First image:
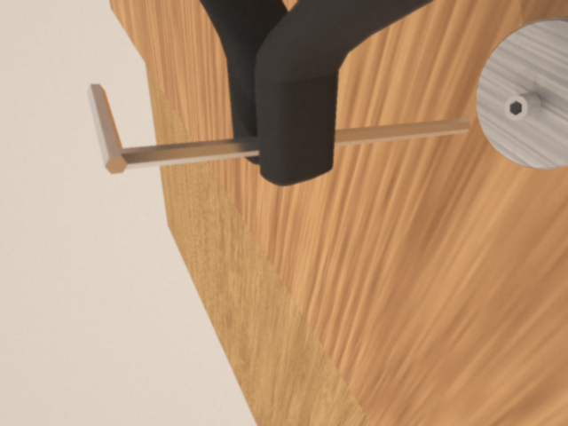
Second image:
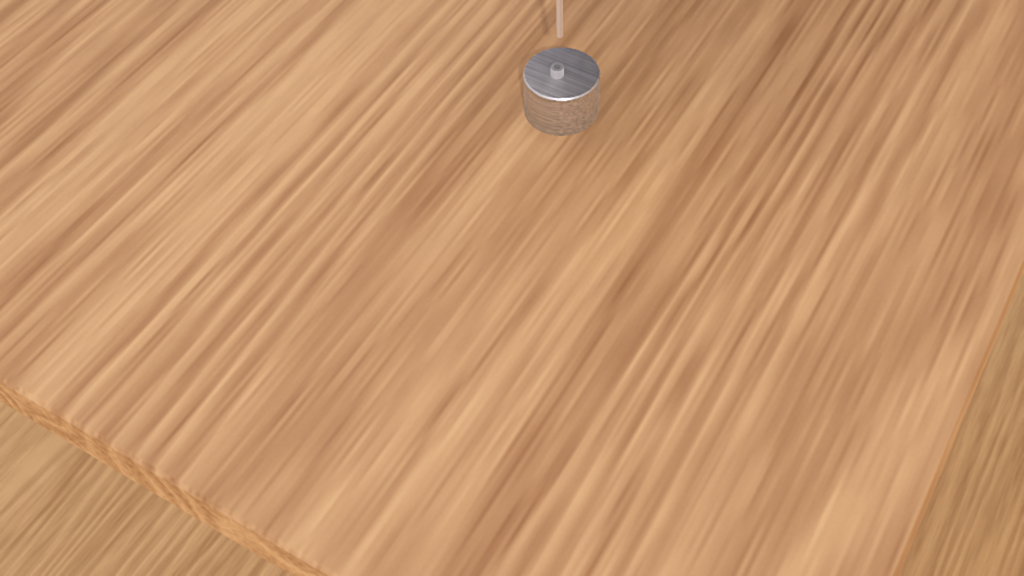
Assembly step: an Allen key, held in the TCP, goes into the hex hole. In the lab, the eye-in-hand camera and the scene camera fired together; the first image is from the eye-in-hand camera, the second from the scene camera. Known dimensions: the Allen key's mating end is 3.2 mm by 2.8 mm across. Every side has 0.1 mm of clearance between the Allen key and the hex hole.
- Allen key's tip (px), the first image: [465, 125]
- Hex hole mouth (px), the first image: [515, 108]
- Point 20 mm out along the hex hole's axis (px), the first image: [456, 122]
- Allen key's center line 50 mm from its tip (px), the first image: [256, 145]
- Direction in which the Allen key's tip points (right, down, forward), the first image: [0.90, -0.16, 0.41]
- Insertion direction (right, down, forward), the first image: [0.88, -0.26, 0.40]
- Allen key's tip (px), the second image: [559, 36]
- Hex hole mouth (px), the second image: [557, 66]
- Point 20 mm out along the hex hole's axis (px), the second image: [557, 32]
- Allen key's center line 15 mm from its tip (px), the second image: [559, 6]
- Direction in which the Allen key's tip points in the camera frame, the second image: [0.04, 0.68, 0.73]
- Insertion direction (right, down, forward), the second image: [0.03, 0.60, 0.80]
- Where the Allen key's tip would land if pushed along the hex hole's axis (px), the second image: [559, 68]
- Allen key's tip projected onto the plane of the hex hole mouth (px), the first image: [519, 112]

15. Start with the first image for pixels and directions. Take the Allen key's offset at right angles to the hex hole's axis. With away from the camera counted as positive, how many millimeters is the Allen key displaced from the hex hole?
-0.9 mm

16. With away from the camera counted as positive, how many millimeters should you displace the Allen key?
0.9 mm

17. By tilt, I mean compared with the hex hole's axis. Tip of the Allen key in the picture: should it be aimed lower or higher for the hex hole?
higher

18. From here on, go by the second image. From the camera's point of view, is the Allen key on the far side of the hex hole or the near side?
The near side

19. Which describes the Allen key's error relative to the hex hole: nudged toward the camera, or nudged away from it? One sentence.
It's nudged toward the camera.
